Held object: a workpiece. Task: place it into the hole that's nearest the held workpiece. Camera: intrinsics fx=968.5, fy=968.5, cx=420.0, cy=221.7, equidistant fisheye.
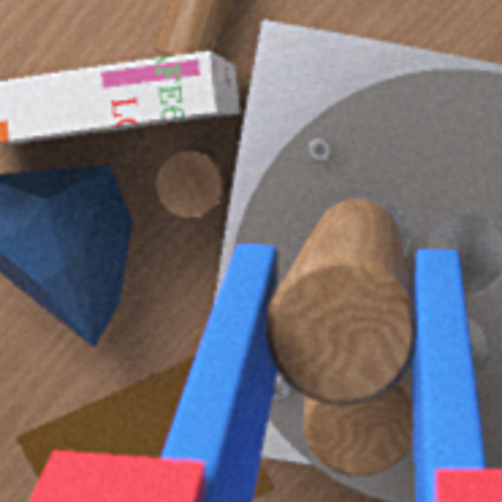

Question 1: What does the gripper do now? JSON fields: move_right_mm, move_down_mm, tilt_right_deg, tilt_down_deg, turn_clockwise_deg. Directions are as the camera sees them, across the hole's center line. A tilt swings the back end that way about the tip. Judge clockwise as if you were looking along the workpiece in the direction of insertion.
{"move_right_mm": 2.9, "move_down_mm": 0.5, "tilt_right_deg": 3, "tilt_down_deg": 1, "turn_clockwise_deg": 0}
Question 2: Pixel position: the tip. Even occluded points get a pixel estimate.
x=357, y=241
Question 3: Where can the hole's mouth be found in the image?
x=366, y=238
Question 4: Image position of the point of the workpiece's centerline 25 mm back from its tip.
x=355, y=253
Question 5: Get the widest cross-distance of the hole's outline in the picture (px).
85 px
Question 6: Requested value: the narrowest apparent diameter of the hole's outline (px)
84 px
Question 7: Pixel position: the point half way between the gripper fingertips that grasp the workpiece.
x=346, y=308
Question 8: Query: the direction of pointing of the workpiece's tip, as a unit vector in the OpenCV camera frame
[-0.04, -0.10, 0.99]
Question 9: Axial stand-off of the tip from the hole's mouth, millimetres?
Hard to tell from nearly end-on: roughly 5 to 33 mm. A side view would help.
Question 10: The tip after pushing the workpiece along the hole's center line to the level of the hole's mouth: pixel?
x=355, y=236
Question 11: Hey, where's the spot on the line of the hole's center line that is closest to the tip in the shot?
x=367, y=243
